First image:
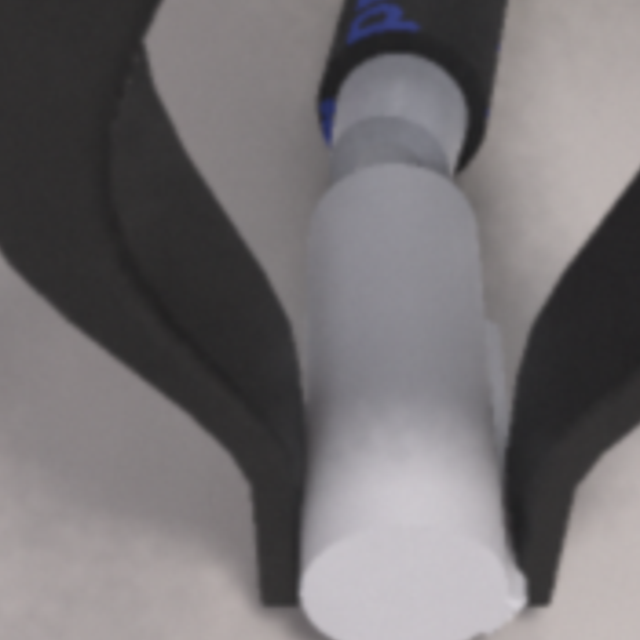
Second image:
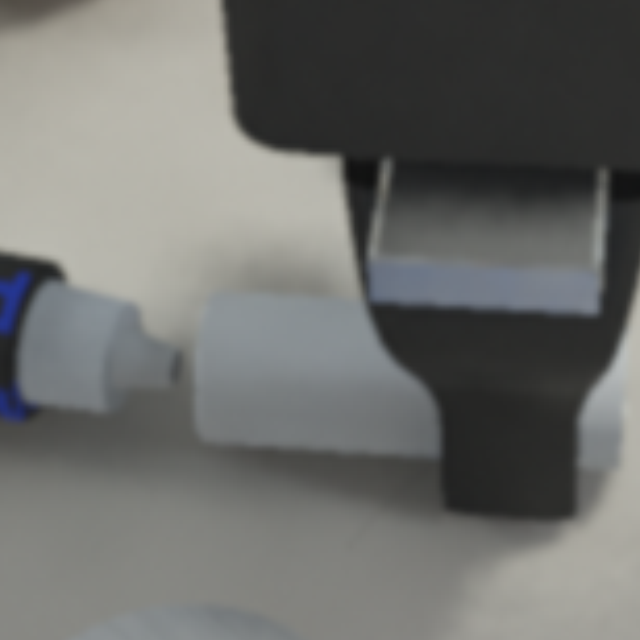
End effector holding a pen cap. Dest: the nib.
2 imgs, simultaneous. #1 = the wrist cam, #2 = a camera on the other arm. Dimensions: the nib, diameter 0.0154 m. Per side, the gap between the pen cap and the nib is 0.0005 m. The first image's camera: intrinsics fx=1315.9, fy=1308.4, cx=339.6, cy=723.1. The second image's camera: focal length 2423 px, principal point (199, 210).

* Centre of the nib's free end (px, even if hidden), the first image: (380, 210)
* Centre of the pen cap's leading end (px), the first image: (392, 237)
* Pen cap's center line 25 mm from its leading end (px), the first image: (397, 397)
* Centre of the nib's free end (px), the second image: (177, 366)
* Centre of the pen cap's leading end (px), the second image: (208, 366)
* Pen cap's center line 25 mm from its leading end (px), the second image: (413, 378)
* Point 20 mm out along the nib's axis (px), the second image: (335, 396)
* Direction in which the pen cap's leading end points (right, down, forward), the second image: [-0.98, -0.05, 0.18]
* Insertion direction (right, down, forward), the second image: [-0.95, -0.16, 0.28]
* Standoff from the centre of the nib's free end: 3.3 mm
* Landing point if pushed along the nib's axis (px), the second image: (182, 361)
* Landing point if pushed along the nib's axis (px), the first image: (396, 218)

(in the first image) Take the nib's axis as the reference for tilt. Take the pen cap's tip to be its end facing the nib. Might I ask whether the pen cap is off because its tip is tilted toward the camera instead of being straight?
No

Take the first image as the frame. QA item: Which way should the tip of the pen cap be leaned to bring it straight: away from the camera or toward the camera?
The tip should be leaned 2° toward the camera.

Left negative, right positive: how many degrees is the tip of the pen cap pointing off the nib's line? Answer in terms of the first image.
-9°

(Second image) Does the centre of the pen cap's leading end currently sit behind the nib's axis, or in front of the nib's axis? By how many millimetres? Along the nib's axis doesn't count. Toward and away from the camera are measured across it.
1.8 mm behind
